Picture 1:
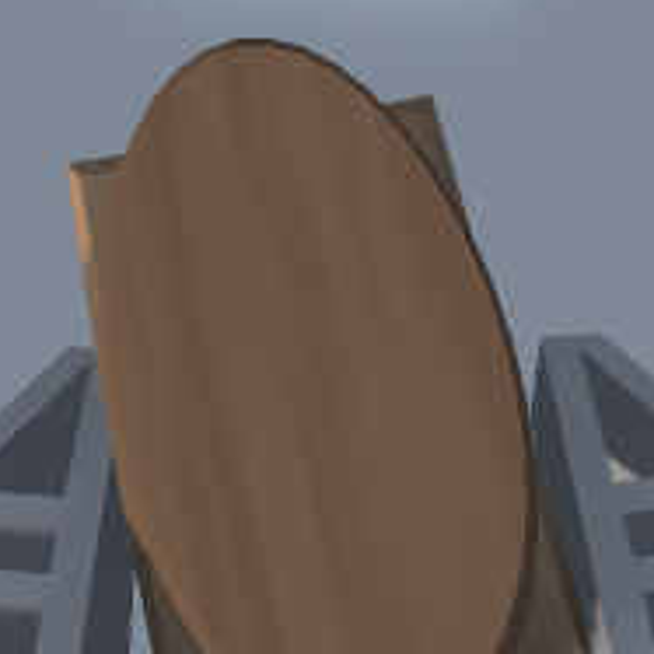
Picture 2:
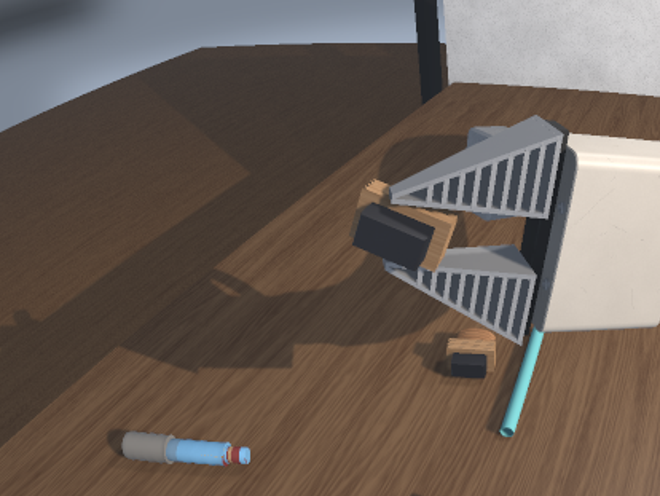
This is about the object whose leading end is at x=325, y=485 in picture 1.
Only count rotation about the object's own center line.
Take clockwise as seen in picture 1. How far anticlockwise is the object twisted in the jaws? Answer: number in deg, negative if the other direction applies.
11
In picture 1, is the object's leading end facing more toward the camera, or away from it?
away
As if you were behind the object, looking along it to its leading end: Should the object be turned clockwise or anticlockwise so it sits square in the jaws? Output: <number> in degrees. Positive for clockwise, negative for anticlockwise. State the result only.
11
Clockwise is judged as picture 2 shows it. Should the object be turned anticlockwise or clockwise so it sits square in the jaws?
anticlockwise
